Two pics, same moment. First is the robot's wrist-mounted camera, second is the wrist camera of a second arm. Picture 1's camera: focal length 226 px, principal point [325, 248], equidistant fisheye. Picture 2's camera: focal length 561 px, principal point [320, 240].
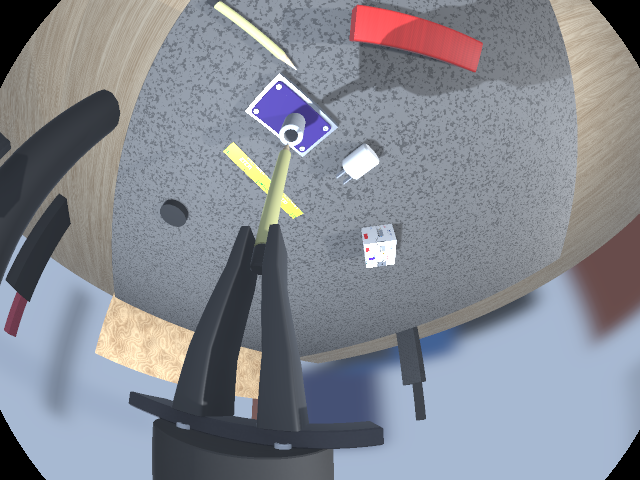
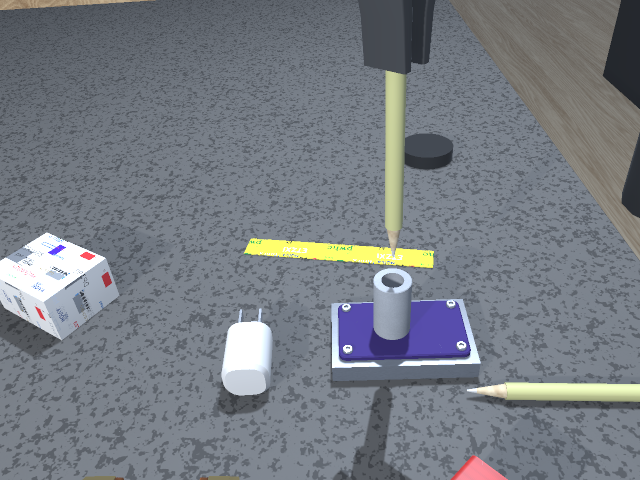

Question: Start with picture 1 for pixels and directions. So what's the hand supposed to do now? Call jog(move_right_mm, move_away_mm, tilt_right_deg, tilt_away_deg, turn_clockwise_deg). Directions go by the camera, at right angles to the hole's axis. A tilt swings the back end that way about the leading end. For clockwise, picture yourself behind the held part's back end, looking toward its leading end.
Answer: jog(0.5, -0.7, 0, 0, 0)
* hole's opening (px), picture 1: [290, 135]
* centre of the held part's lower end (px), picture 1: [288, 143]
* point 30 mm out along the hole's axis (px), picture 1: [287, 149]
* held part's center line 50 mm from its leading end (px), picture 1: [280, 173]
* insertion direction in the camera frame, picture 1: [-0.02, -0.78, 0.63]
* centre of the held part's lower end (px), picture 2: [393, 256]
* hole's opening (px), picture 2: [392, 280]
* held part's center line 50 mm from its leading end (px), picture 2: [394, 181]
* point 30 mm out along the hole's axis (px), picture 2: [393, 239]
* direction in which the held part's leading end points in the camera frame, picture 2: [0.07, 0.80, 0.59]
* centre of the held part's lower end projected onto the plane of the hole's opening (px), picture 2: [392, 279]
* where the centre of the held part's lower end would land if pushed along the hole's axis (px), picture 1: [290, 136]
